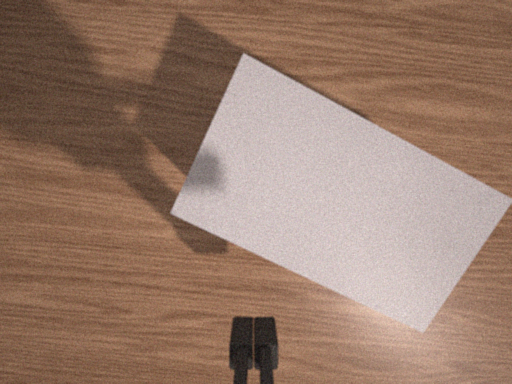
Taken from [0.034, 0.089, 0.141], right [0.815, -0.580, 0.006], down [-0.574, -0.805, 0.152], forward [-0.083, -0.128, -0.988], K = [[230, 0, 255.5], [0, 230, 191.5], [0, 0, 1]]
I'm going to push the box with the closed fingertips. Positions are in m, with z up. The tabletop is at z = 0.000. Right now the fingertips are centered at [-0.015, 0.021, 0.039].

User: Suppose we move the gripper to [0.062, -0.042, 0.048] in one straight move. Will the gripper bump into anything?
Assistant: No.

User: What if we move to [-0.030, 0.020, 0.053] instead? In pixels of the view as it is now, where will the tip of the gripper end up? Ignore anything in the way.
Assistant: [227, 372]

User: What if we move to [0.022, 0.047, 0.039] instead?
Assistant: [286, 246]
